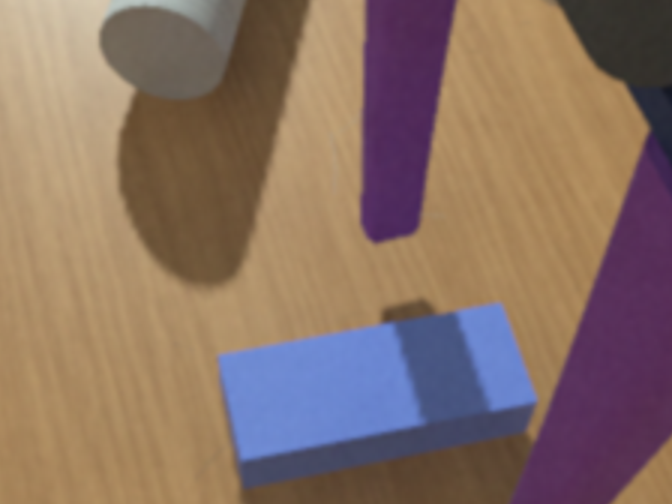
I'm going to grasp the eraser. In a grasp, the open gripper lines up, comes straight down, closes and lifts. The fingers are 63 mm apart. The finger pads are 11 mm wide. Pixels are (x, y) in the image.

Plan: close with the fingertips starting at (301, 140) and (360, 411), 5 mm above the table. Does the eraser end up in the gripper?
No.
